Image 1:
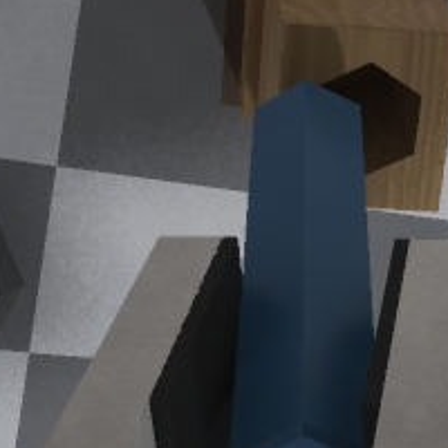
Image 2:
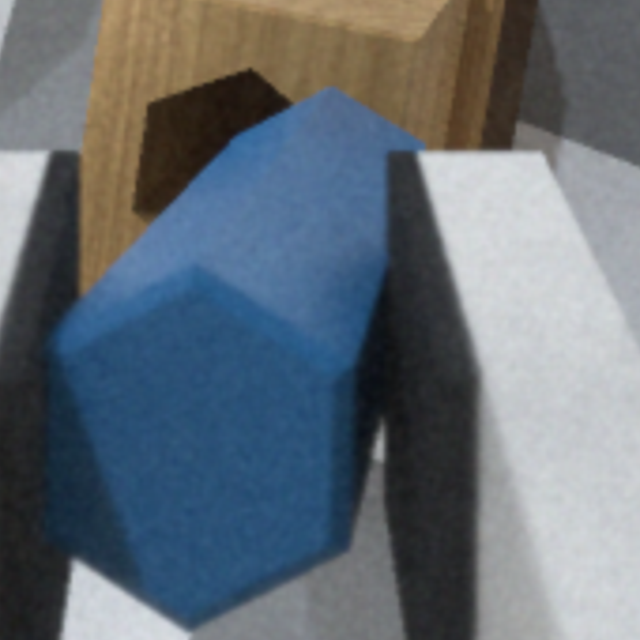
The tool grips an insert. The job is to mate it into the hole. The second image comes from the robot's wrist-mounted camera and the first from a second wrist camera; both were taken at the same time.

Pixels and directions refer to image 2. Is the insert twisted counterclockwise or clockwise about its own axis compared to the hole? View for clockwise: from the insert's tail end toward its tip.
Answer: counterclockwise

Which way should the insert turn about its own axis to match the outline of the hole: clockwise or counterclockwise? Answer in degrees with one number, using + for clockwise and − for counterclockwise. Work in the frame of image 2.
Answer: 8.7

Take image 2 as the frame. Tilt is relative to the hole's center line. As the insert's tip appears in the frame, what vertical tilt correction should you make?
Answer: Tip tilted up

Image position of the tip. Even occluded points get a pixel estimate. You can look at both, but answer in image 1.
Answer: (309, 131)

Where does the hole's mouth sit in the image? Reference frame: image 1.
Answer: (364, 121)

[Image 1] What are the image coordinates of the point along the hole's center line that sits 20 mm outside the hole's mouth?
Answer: (384, 188)

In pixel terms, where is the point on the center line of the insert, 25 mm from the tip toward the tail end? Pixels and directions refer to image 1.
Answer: (309, 241)

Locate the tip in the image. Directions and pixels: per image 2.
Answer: (330, 193)

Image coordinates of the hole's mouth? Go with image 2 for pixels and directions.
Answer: (234, 177)

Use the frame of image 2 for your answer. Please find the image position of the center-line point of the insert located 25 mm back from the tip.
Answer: (292, 263)

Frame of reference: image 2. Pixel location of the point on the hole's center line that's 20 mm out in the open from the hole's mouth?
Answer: (163, 259)

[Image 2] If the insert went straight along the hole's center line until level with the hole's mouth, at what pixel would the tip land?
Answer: (335, 185)

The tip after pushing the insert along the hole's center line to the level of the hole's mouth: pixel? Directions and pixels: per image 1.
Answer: (308, 124)
